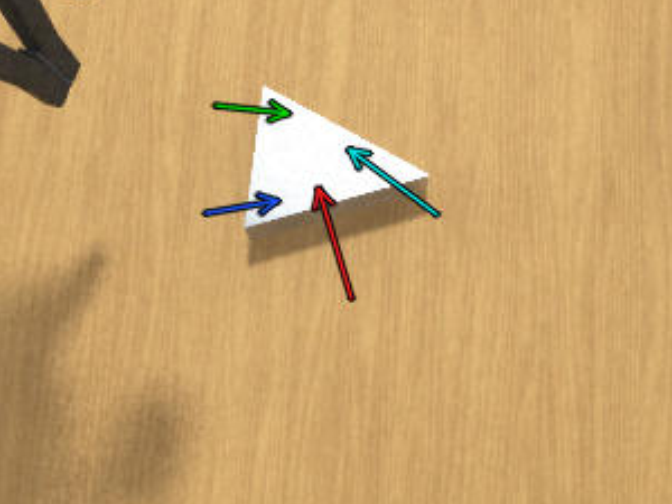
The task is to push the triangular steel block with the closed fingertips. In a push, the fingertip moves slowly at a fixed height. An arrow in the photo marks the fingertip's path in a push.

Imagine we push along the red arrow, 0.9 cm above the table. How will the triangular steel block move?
It slides along with almost no turn.

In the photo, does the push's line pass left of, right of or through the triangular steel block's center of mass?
Through it

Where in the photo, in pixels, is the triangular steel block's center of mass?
(313, 170)

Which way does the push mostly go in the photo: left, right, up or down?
up

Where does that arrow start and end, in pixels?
From (351, 298) to (318, 188)
